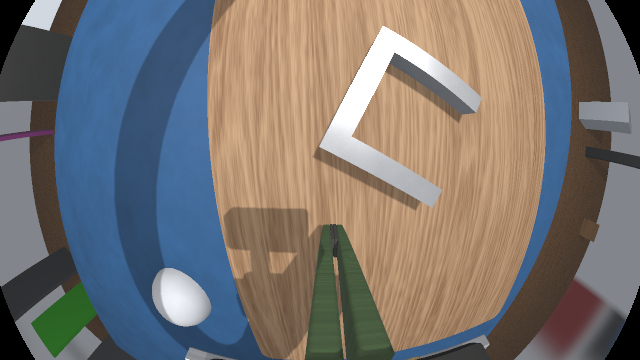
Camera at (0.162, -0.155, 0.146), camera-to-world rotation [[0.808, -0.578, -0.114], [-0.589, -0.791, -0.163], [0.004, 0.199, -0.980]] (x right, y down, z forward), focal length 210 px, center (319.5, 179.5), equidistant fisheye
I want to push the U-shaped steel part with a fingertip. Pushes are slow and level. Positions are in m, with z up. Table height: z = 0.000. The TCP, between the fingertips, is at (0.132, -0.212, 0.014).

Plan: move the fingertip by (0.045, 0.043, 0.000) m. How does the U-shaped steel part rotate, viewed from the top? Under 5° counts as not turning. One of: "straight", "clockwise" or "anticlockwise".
clockwise

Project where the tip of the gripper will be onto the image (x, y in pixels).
(351, 142)

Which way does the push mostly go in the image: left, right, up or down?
up

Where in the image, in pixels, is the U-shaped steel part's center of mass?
(396, 109)

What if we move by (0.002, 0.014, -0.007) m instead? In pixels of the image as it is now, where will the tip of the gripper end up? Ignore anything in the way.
(321, 211)

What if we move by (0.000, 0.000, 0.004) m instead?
(332, 234)

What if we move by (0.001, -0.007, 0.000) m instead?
(339, 239)

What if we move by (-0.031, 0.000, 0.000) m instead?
(297, 254)

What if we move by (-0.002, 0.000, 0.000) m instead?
(330, 233)

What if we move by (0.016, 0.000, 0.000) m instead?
(351, 219)
